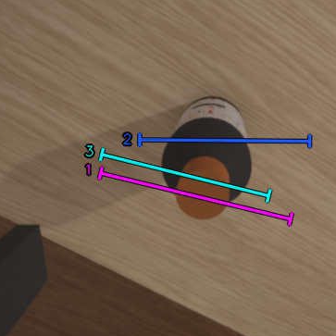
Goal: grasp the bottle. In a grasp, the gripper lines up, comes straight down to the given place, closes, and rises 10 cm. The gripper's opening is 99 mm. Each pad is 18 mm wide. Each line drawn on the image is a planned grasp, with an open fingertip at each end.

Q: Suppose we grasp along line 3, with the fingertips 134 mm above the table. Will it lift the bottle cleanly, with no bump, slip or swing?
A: Yes
